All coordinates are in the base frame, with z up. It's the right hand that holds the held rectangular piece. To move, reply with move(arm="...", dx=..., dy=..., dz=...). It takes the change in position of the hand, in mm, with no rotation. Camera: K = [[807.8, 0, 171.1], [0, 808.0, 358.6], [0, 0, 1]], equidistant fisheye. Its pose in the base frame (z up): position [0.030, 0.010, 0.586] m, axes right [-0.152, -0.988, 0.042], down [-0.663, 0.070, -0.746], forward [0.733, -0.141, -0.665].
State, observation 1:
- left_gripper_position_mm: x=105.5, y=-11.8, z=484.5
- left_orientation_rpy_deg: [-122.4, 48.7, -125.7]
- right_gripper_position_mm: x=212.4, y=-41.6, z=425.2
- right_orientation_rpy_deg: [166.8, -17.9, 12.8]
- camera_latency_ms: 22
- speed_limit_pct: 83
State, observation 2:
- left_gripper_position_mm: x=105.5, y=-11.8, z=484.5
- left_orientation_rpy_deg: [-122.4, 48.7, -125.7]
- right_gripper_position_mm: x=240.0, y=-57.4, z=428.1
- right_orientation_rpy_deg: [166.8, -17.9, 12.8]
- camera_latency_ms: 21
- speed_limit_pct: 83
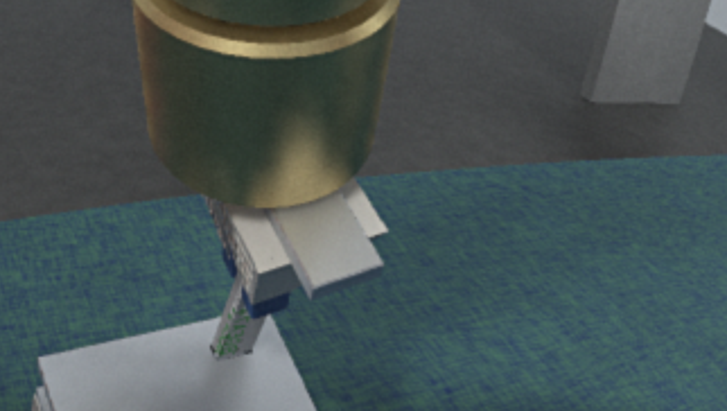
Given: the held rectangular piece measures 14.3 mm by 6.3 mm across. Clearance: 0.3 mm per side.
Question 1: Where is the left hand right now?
x=105.5, y=-11.8, z=484.5

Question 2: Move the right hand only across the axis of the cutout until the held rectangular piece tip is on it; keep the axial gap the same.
move(arm="right", dx=0.0, dy=0.0, dz=0.0)
